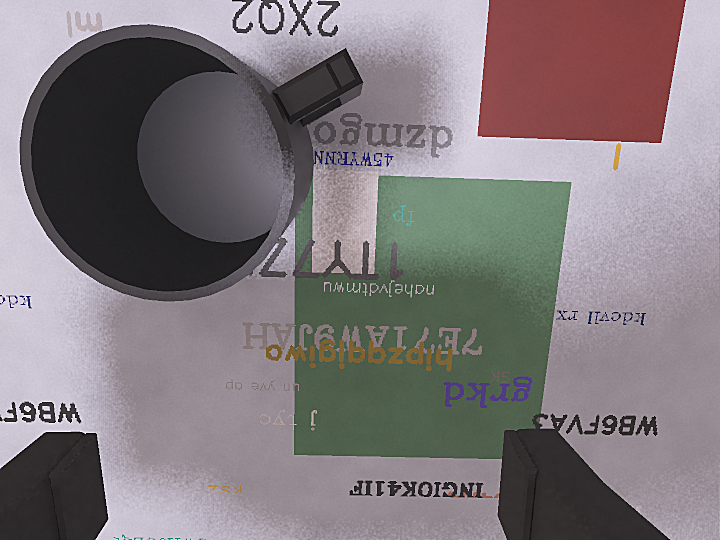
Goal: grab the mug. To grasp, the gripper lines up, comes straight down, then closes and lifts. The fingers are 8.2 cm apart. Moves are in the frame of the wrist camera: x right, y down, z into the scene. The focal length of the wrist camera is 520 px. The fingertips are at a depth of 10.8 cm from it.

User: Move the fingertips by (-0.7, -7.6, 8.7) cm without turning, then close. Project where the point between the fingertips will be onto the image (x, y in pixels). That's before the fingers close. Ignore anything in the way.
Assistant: (310, 179)

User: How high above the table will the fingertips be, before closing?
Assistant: 5.6 cm

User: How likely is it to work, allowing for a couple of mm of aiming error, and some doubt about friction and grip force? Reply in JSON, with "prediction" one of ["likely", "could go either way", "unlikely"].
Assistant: {"prediction": "likely"}

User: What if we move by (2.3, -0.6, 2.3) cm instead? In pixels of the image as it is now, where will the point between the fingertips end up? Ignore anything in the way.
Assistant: (406, 414)

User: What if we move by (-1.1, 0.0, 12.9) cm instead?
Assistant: (309, 363)

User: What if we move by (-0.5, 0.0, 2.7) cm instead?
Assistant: (294, 433)

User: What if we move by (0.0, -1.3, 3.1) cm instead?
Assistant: (315, 380)
